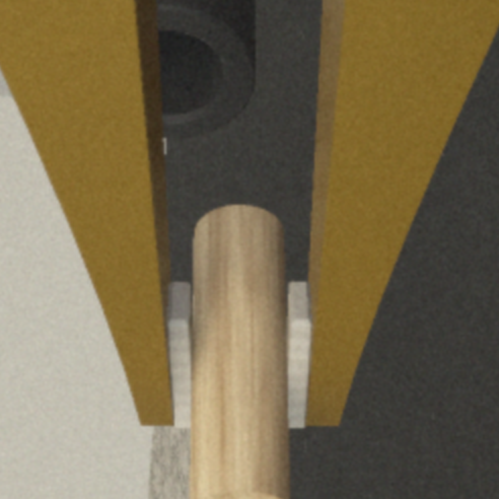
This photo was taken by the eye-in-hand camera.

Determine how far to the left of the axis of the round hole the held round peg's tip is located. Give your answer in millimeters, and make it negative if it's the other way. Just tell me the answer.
-9.2

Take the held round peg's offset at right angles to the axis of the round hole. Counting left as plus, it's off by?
-9.2 mm

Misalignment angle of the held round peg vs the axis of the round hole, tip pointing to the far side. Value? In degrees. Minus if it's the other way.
0

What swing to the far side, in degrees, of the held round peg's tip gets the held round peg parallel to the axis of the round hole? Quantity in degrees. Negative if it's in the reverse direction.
0

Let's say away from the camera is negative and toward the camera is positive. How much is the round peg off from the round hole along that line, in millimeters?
-3.0 mm

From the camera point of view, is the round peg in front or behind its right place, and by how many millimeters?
Behind, 3.0 mm

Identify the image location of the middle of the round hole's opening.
(168, 78)

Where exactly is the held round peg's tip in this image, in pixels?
(239, 234)

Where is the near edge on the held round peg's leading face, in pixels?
(241, 205)

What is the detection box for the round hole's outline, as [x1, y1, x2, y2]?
[112, 34, 223, 119]

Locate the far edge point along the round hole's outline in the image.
(168, 119)

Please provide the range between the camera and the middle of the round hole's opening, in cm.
16.1 cm

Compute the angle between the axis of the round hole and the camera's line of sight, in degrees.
44

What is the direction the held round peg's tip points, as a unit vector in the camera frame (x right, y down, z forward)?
[0.00, -0.89, 0.45]

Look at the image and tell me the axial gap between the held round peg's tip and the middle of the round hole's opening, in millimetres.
22.4

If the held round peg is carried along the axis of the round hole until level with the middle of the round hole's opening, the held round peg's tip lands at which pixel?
(239, 98)
